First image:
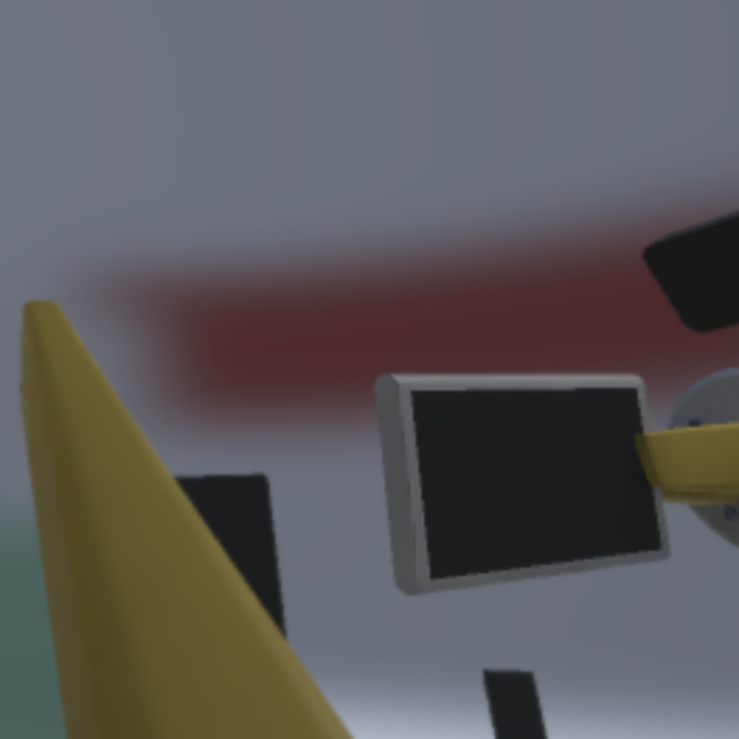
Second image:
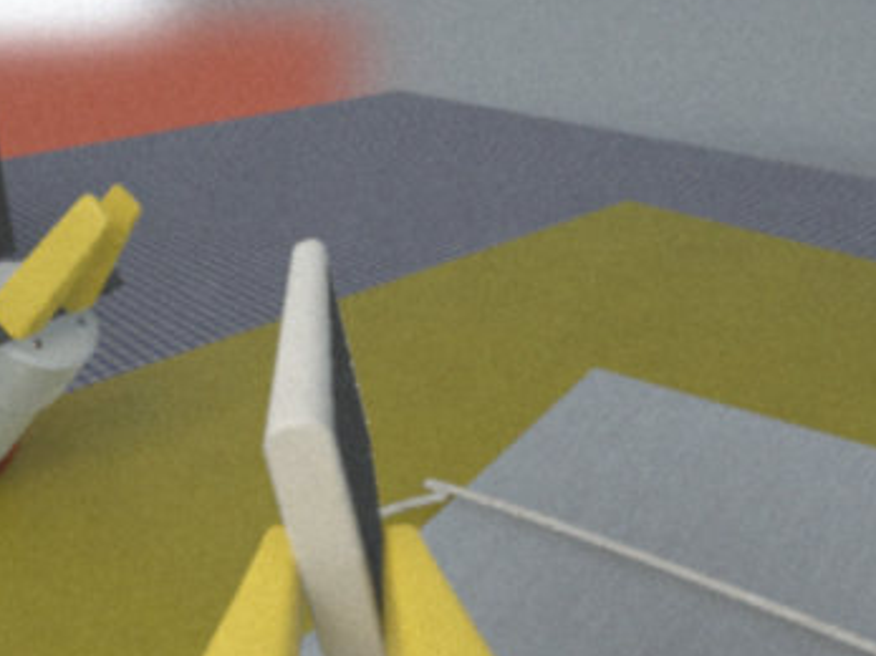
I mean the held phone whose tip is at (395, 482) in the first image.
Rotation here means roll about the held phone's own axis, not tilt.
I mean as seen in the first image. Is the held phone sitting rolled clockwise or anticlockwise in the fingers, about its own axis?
clockwise
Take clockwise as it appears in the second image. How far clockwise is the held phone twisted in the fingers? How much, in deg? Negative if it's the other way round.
-13
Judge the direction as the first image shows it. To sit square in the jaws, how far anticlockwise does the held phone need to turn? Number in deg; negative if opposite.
13
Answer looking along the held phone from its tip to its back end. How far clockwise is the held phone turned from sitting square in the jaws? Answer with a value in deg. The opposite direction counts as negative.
13
